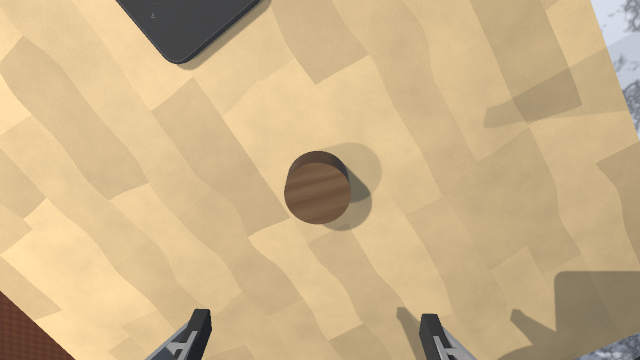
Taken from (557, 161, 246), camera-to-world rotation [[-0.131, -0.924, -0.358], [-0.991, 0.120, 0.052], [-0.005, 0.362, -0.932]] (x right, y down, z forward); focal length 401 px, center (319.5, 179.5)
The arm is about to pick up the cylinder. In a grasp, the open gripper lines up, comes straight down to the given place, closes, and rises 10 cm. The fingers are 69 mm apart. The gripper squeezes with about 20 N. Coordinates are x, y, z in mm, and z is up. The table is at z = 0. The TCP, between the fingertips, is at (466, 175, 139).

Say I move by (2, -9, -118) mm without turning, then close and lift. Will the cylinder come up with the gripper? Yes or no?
Yes
